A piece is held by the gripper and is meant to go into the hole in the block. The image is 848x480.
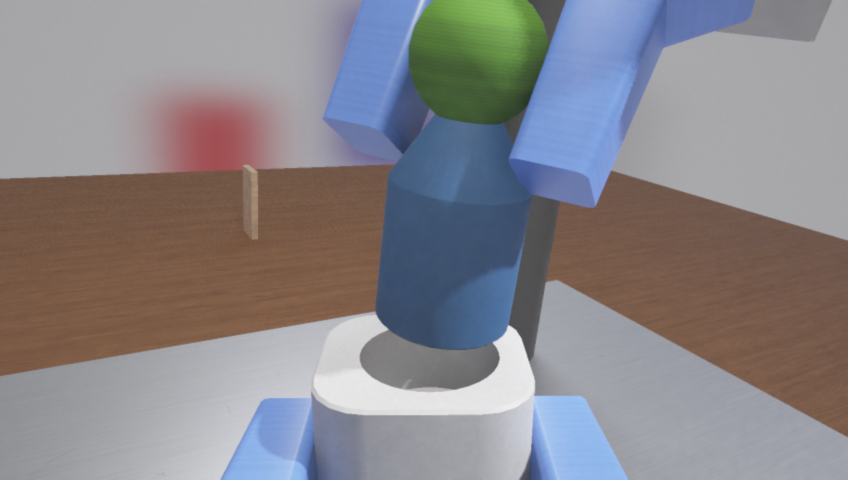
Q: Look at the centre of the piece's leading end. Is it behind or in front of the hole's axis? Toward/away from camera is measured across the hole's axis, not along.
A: behind

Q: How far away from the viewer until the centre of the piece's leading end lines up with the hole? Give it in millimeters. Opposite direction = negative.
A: -3.3

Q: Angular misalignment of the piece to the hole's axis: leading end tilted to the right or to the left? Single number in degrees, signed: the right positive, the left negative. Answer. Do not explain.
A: -7

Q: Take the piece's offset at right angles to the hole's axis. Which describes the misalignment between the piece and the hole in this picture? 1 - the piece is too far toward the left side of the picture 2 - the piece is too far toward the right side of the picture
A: 2

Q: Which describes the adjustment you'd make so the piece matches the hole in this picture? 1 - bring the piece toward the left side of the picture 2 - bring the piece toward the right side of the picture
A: 1

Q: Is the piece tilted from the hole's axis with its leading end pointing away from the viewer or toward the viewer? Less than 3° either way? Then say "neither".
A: neither

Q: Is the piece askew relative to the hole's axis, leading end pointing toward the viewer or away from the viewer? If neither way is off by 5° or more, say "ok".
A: ok

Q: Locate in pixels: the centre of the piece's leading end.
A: x=441, y=316

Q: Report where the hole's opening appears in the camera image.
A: x=429, y=353

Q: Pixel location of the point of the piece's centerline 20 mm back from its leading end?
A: x=459, y=185

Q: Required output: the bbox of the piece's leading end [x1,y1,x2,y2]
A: [378, 289, 504, 350]

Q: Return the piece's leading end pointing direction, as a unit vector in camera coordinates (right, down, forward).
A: [-0.12, 0.93, 0.35]

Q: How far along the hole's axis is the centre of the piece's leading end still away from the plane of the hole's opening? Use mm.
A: 4.3 mm

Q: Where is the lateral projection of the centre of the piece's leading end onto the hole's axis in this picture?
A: x=429, y=326

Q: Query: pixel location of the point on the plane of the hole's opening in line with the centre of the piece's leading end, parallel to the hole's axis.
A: x=441, y=343
